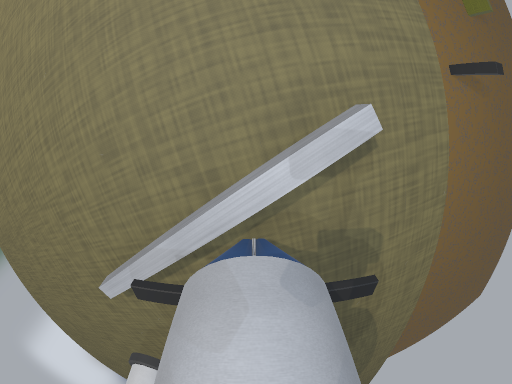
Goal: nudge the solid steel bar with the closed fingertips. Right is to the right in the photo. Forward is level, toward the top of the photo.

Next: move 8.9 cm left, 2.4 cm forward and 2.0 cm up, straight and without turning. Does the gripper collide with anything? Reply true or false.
true
